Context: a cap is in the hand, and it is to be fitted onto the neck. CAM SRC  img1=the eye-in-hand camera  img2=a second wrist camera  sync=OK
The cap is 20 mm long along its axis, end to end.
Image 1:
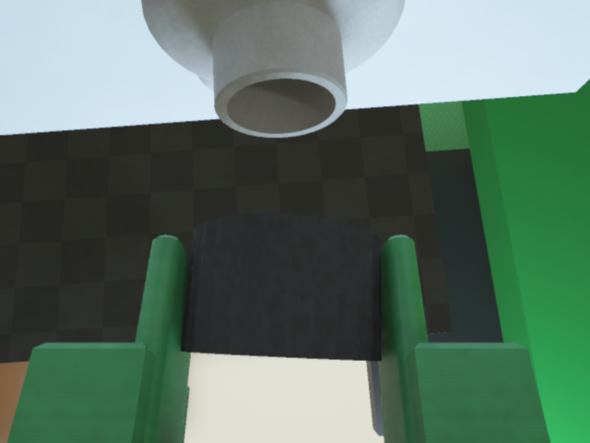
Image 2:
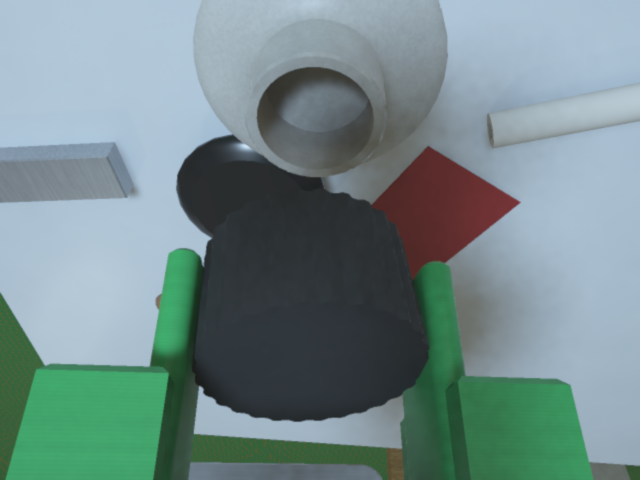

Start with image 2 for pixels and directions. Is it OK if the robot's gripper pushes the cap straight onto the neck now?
No. Tilt the cap's tail end 6.4 deg left, pivoting on its leading end. Shift the cap 8.1 mm toward the camera. Then slide it straight on.
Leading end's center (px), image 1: x=287, y=239
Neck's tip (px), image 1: x=281, y=109
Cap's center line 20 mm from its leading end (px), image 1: x=281, y=354
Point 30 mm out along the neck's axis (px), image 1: x=290, y=246
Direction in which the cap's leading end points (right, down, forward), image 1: [0.05, -0.96, 0.26]
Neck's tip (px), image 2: x=315, y=122
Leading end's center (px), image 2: x=305, y=263
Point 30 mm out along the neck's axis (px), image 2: x=306, y=226
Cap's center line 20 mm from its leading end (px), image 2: x=312, y=370
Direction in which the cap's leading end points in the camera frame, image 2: [-0.07, -0.73, 0.68]
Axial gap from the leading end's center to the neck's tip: 30.5 mm
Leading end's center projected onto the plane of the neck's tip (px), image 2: x=313, y=155
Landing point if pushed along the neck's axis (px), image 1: x=277, y=88
